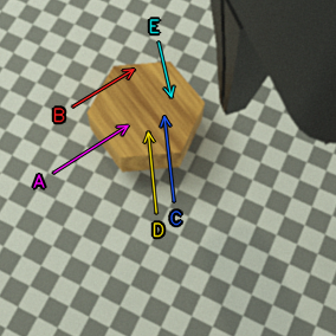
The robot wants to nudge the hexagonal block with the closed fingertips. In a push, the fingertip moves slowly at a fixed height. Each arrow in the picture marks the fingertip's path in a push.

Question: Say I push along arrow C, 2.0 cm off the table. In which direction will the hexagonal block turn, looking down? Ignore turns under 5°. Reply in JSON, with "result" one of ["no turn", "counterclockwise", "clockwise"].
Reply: {"result": "counterclockwise"}
